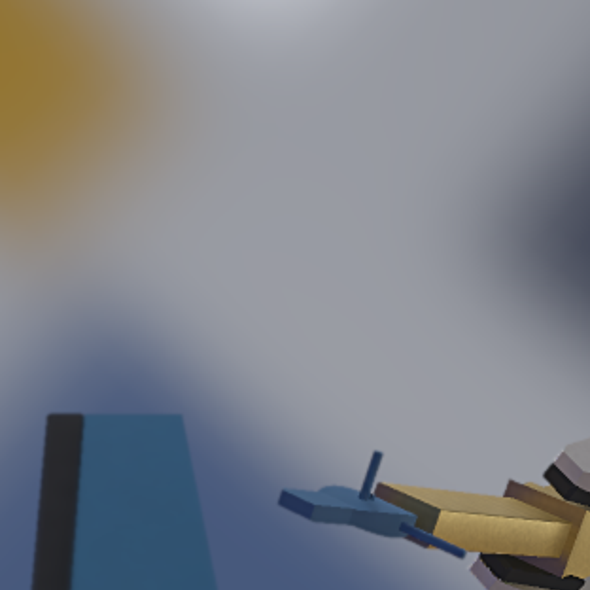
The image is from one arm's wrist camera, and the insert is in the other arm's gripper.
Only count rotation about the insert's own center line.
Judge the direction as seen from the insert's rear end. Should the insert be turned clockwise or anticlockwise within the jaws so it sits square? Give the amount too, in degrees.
19.9° anticlockwise
